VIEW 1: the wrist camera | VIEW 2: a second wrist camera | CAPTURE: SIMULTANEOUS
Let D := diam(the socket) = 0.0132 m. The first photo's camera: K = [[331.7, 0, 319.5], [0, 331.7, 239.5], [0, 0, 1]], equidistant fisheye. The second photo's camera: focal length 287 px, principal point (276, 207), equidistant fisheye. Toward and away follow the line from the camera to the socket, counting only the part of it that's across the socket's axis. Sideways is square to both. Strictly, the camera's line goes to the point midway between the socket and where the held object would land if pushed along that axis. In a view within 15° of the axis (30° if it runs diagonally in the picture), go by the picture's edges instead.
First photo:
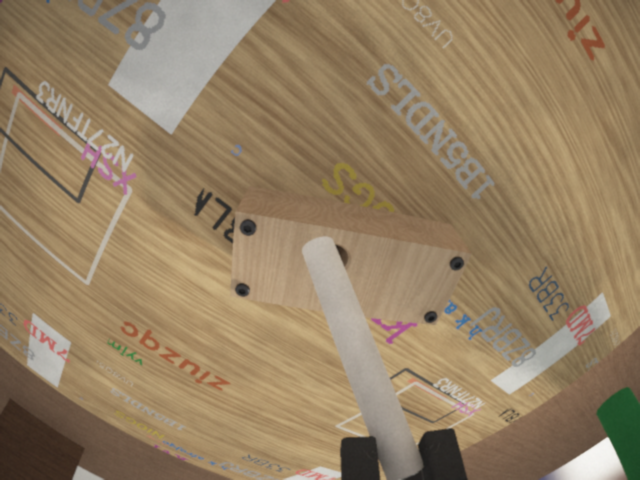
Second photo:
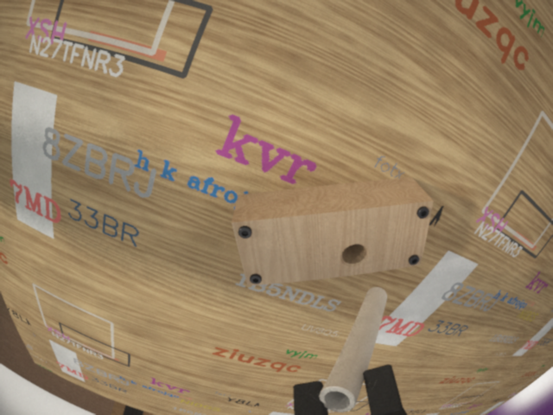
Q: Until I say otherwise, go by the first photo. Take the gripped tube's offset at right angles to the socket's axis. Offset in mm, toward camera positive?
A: 16.6 mm
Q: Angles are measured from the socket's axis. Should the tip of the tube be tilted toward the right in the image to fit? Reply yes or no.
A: yes
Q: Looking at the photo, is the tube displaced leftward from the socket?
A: Yes
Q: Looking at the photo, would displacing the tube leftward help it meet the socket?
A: No
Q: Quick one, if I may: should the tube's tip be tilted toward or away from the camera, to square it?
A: Away
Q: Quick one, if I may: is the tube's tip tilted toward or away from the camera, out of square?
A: Toward
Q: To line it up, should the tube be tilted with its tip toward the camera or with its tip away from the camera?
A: Tilt it 30° with its tip away from the camera.
